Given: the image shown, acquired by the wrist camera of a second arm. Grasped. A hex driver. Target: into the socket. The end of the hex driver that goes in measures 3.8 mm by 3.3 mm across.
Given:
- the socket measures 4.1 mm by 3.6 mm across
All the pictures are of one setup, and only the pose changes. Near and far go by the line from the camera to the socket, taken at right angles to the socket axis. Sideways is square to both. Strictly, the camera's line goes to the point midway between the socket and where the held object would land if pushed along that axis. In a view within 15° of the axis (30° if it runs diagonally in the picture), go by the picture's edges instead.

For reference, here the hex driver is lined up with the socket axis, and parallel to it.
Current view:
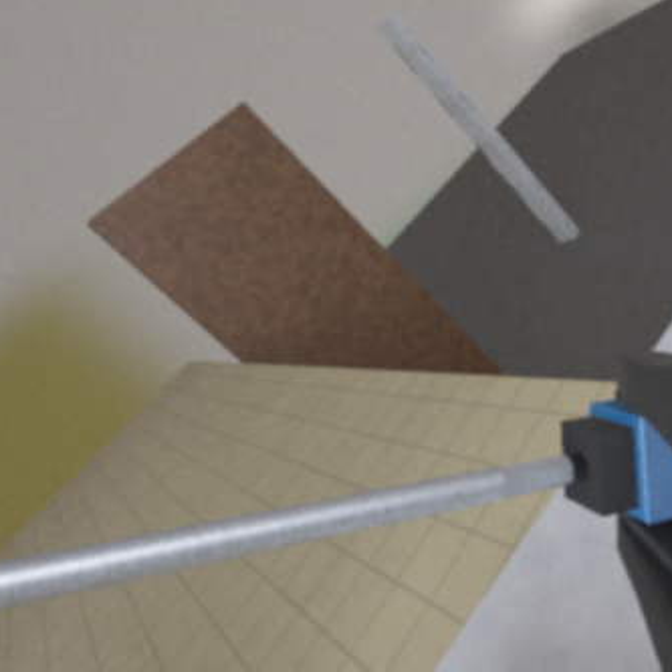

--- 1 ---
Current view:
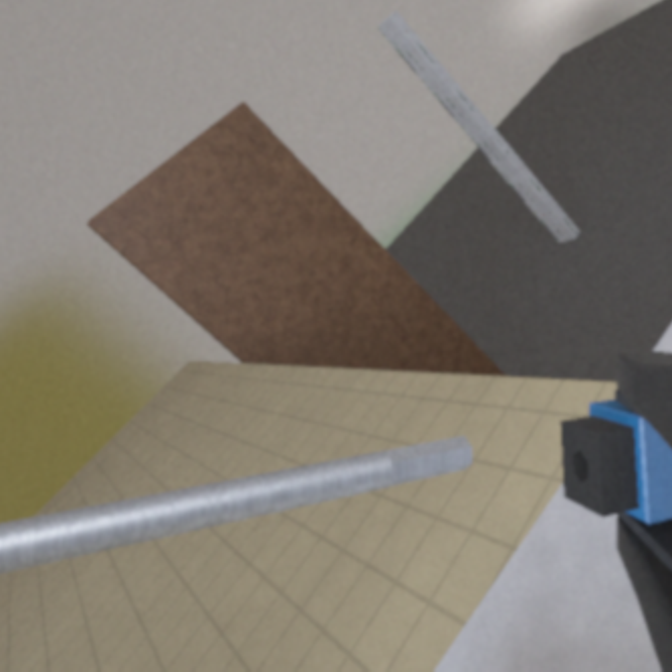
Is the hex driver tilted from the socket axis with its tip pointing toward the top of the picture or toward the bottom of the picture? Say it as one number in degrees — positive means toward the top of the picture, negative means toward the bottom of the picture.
2

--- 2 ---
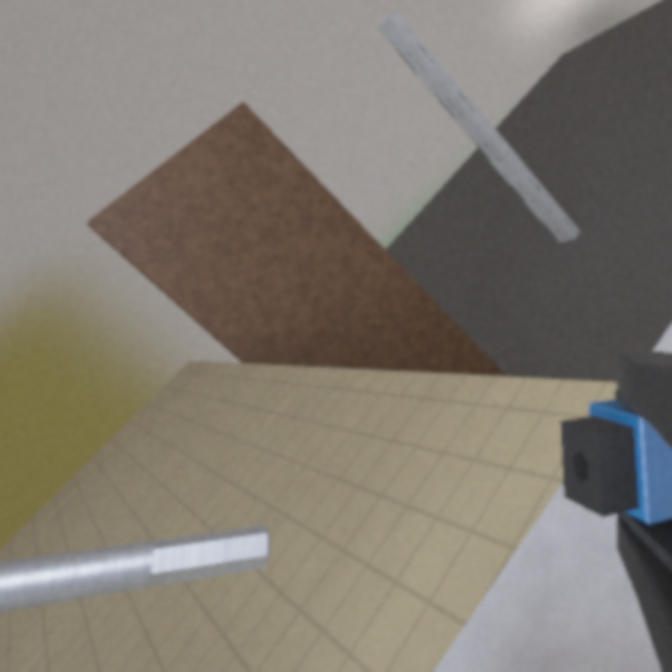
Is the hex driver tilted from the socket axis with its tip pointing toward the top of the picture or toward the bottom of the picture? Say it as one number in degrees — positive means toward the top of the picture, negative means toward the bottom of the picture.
-3

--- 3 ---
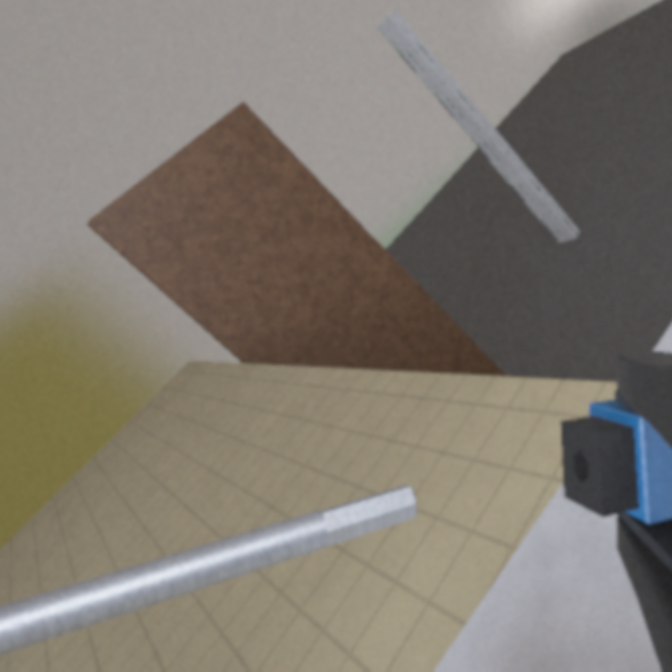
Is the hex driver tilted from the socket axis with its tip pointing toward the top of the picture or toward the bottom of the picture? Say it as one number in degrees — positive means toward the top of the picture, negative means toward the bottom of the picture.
6

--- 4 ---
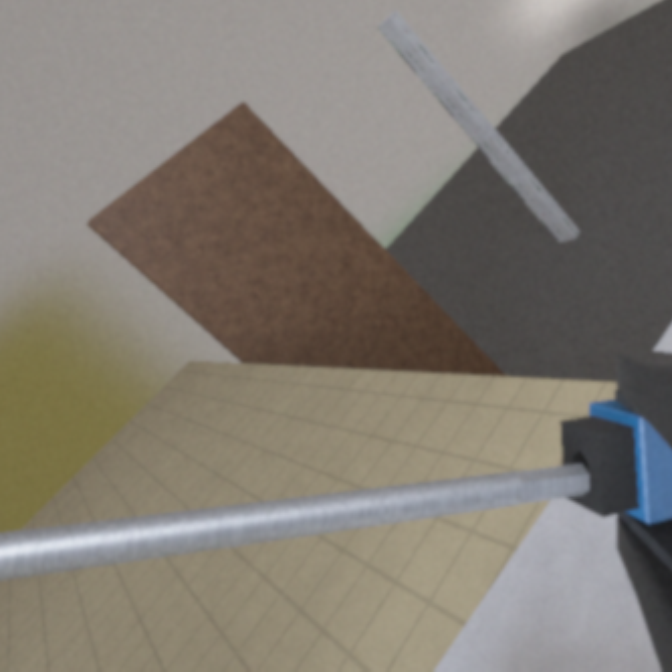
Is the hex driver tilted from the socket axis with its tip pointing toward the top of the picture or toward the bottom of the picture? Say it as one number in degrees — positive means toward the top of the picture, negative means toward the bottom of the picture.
-4
